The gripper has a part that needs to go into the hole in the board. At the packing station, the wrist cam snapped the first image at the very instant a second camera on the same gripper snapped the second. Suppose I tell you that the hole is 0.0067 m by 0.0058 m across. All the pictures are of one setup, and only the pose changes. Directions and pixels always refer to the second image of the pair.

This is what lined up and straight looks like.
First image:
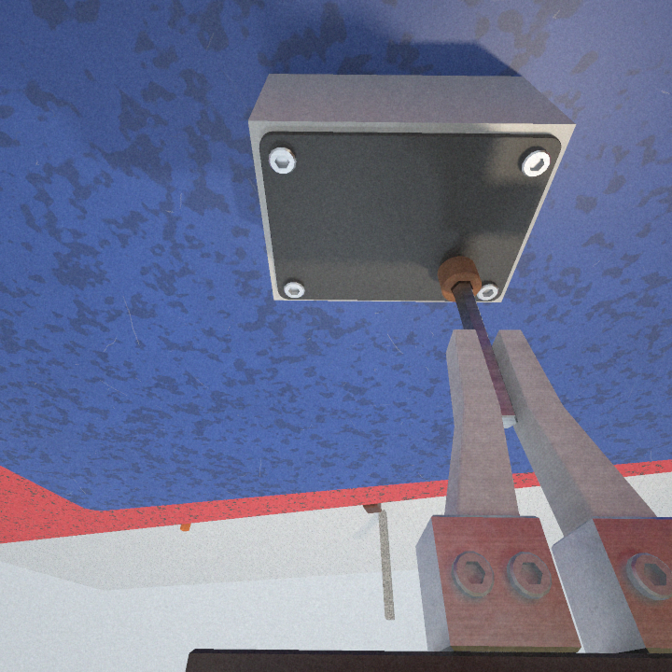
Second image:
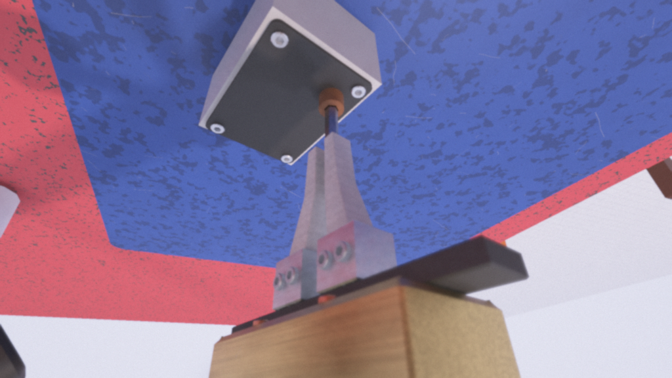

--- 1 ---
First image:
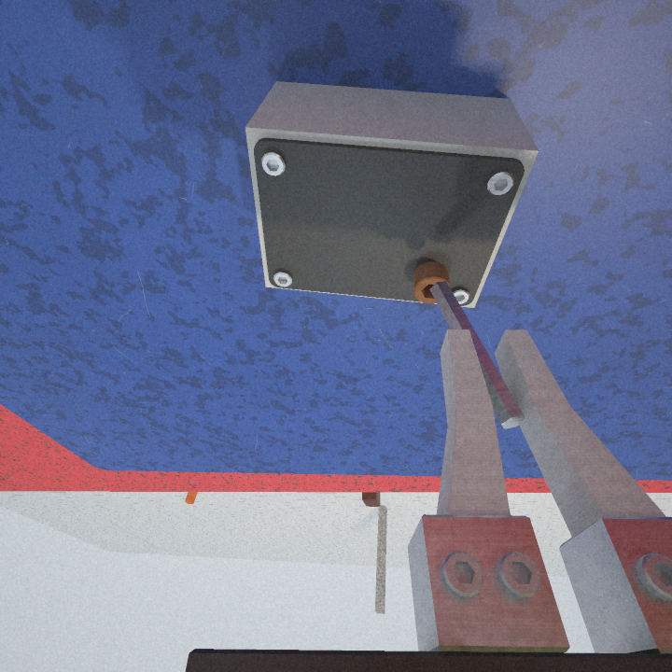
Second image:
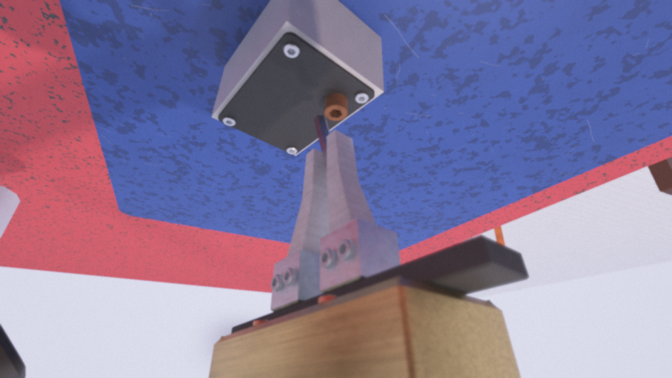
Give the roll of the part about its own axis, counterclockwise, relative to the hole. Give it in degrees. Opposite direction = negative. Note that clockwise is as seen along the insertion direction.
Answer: +2

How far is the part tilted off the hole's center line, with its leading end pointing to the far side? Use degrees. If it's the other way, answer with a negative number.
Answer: +14

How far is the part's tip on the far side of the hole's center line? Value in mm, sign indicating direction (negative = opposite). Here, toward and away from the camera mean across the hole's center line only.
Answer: -5

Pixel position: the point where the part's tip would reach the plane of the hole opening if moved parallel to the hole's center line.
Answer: [320, 105]

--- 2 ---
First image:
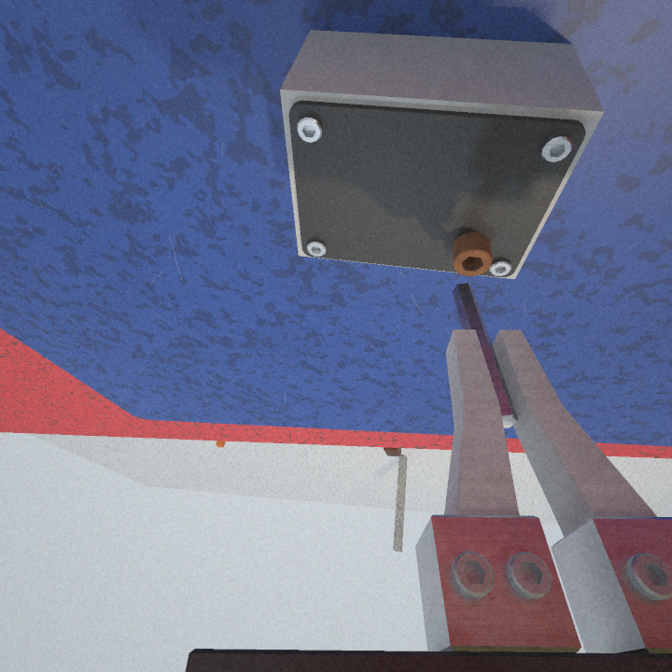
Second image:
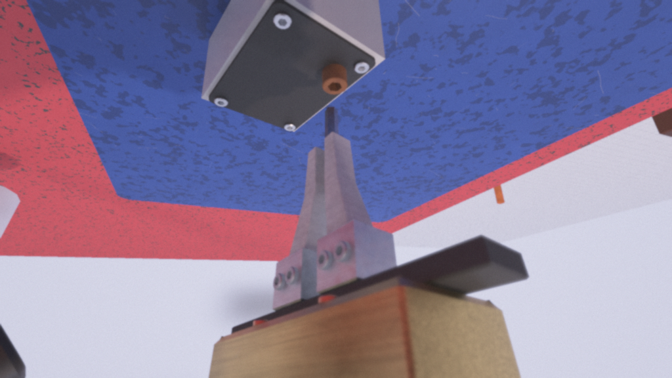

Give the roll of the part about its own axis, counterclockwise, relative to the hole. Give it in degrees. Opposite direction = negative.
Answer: +12

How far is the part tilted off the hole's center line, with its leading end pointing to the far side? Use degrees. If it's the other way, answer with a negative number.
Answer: +12

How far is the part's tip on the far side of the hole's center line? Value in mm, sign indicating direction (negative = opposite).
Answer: +3

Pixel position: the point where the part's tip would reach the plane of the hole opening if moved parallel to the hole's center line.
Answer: [330, 90]
